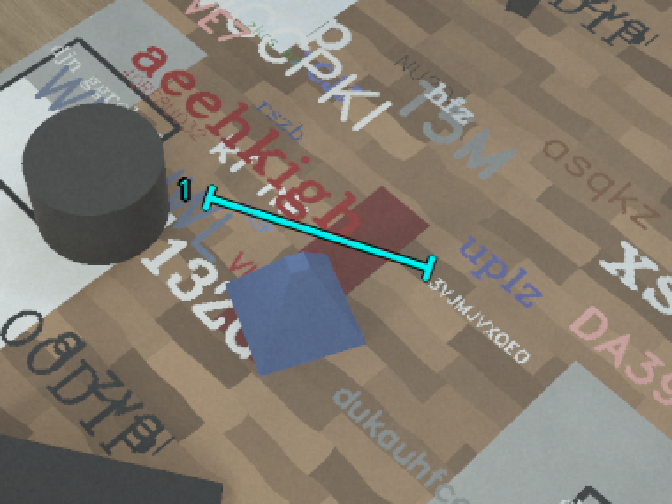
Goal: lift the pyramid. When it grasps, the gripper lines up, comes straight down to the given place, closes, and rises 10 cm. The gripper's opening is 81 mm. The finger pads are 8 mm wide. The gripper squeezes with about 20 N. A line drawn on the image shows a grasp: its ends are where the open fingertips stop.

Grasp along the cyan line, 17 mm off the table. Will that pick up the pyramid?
No.
